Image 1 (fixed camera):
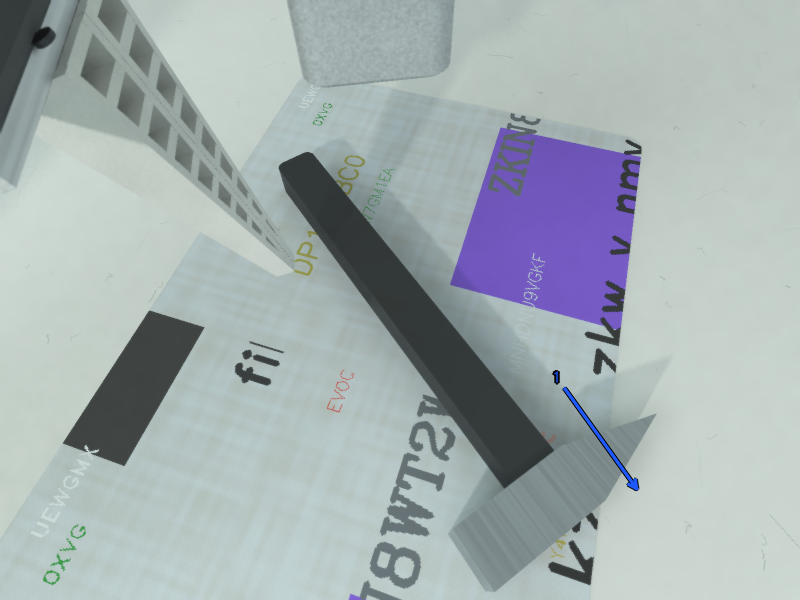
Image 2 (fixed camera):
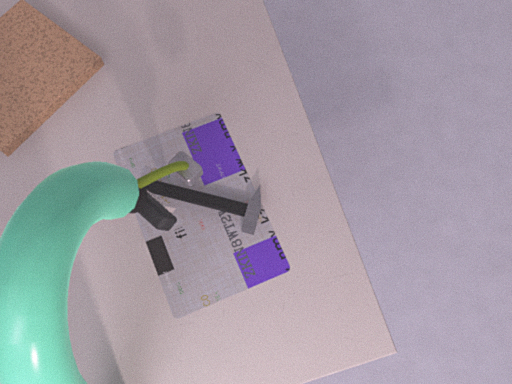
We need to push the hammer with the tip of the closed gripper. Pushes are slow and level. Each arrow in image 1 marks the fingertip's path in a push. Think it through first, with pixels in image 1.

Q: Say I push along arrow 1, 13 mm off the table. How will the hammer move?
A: Center of mass: (521, 469)
Path: (564, 388) to (636, 488)
Looking along the push, its line passes 32 mm left of the center of mass.
Pushing on the left turns it clockwise.
Answer: It slides, and turns clockwise by about 30° (seen from above).
